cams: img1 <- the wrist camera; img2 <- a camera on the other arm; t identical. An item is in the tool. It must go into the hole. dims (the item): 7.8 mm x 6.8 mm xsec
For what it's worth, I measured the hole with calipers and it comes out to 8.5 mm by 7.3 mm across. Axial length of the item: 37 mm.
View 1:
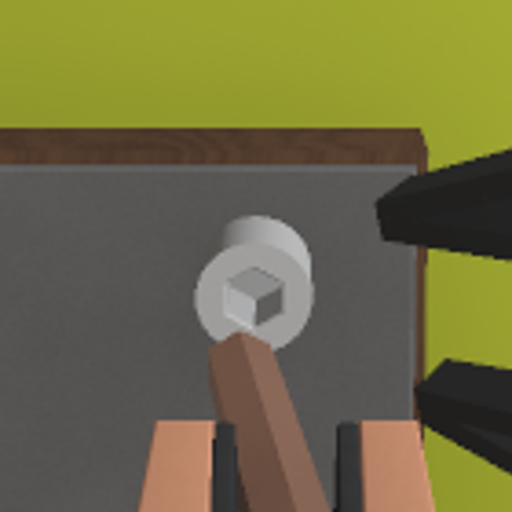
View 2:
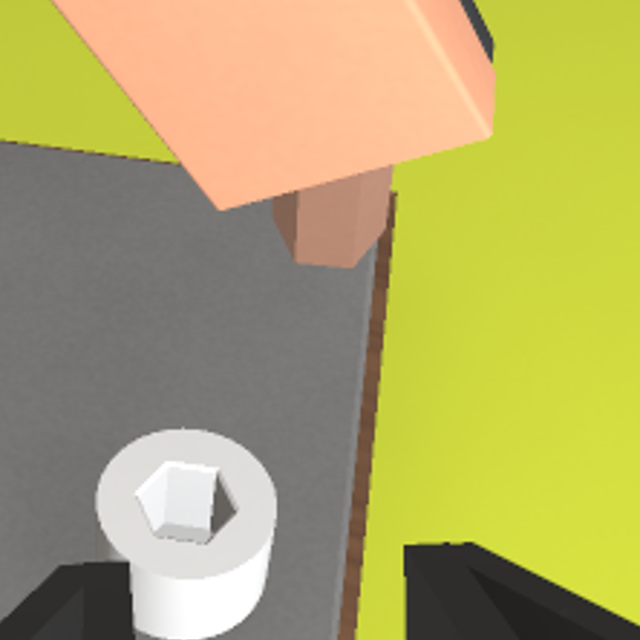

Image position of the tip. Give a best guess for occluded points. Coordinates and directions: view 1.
(238, 361)
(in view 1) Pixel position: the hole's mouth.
(253, 298)
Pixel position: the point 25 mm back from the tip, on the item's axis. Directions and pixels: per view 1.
(279, 497)
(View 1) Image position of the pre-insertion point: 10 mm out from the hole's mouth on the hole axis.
(251, 330)
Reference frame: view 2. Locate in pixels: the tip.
(328, 227)
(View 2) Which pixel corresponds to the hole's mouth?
(186, 501)
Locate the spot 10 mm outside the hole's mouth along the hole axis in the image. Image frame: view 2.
(193, 434)
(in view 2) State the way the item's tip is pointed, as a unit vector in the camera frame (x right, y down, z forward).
[0.07, 0.44, 0.89]
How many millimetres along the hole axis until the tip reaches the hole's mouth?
36 mm
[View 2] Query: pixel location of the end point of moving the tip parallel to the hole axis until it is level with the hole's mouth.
(279, 509)
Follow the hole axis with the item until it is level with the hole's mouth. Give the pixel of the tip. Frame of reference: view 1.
(248, 241)
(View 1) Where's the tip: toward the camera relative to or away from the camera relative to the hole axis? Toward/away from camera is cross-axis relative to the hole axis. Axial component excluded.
toward
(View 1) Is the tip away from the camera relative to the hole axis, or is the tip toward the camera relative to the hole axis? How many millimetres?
toward, 8 mm
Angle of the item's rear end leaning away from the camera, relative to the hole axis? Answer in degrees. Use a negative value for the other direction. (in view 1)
2.5
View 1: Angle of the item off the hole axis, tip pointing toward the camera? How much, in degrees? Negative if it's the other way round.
2.5
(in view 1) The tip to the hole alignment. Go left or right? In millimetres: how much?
right, 1 mm
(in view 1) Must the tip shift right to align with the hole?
yes
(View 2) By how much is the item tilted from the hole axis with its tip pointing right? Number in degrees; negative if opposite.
3.4
